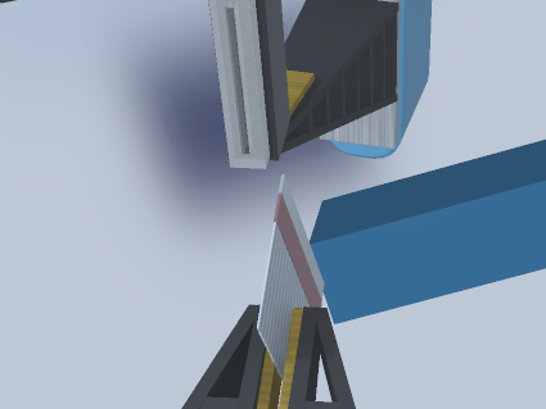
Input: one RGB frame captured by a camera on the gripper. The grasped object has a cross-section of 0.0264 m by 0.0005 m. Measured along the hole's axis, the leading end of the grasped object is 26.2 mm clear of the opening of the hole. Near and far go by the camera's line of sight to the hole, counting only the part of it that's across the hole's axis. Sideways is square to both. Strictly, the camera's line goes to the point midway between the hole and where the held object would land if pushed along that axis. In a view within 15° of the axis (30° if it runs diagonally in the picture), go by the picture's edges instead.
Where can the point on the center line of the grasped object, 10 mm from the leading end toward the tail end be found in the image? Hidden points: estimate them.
[298, 279]
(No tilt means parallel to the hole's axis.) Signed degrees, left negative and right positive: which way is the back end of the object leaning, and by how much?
+4°
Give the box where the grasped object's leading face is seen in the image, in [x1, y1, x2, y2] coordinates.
[282, 177, 323, 281]
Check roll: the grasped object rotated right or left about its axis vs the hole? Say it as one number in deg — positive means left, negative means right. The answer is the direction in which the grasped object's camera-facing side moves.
10
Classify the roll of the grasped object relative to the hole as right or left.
left
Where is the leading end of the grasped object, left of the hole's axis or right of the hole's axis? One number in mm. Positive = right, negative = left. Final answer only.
17
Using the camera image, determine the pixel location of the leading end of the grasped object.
[304, 232]
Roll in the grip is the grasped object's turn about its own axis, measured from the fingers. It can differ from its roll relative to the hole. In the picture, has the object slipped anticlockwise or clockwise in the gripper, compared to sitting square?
anticlockwise
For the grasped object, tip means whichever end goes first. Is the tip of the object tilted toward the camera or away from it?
toward
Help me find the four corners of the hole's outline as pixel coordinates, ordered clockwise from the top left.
[226, 9], [233, 9], [249, 154], [243, 154]
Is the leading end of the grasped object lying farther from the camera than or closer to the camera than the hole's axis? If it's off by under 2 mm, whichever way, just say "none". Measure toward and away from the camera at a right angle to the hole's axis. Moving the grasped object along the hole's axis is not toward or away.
farther
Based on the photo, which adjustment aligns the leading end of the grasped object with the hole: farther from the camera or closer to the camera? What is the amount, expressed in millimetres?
closer, 8 mm
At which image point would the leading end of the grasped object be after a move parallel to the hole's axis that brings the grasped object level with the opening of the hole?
[320, 154]
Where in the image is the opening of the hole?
[238, 86]
